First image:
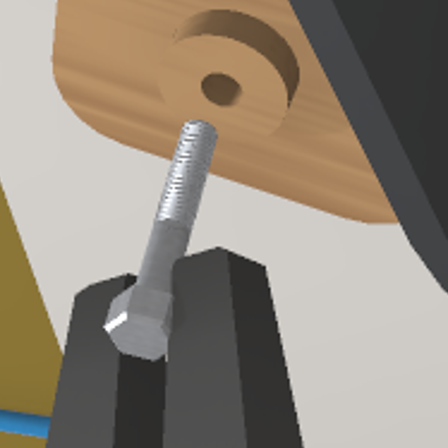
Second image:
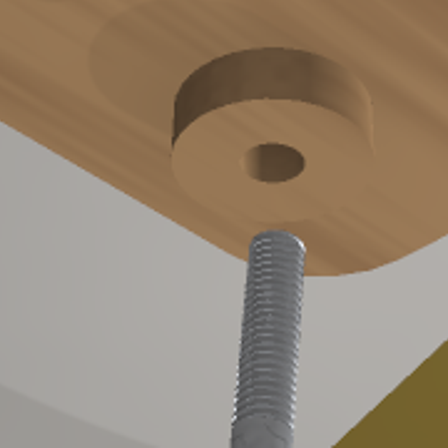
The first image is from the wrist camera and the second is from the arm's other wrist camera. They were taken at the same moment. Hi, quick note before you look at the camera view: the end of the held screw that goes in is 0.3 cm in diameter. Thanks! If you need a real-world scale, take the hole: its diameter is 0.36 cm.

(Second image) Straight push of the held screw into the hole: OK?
Not yet. Swing the held screw's rear end 4 degrees right and 6 degrees away from the camera, pivoting on its tip. Then guide it straight in.
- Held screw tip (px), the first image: [199, 132]
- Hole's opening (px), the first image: [221, 90]
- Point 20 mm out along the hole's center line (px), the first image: [140, 260]
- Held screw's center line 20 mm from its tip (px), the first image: [143, 328]
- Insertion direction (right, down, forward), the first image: [0.32, -0.63, 0.71]
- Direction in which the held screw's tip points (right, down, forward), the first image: [0.21, -0.68, 0.70]
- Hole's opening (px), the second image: [272, 163]
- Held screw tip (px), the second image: [277, 246]
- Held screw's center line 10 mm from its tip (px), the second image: [263, 419]
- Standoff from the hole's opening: 5.3 mm
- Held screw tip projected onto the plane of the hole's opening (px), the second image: [277, 163]
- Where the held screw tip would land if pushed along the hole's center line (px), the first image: [219, 91]
